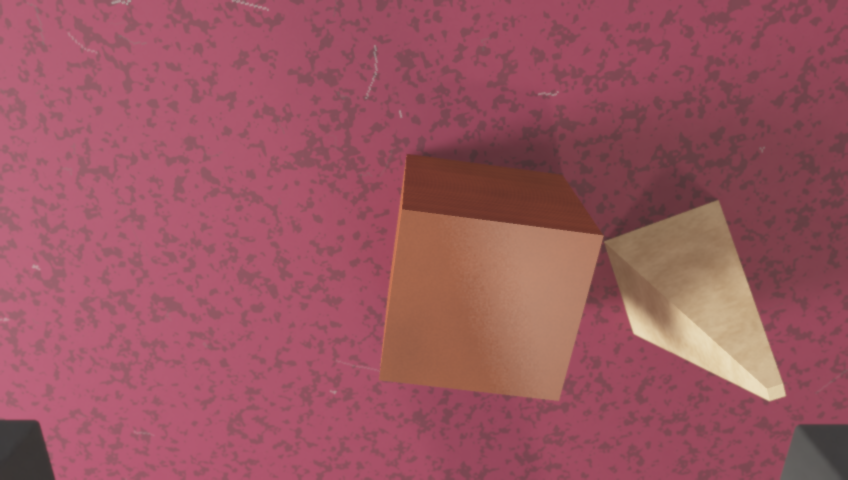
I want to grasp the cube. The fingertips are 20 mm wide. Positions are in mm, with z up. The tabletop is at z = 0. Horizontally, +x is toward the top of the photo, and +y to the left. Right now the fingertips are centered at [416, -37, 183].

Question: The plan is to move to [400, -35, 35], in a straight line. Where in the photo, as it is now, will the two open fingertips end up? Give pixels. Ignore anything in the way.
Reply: [275, 211] and [554, 214]

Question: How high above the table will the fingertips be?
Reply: 35 mm

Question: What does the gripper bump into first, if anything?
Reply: The cube

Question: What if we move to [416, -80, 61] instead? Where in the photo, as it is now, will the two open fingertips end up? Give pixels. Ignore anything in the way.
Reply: [399, 192] and [718, 194]

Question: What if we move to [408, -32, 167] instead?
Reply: [89, 447] and [693, 450]

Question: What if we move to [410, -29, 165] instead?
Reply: [72, 429] and [668, 432]

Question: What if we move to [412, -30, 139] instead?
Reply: [139, 337] and [632, 340]
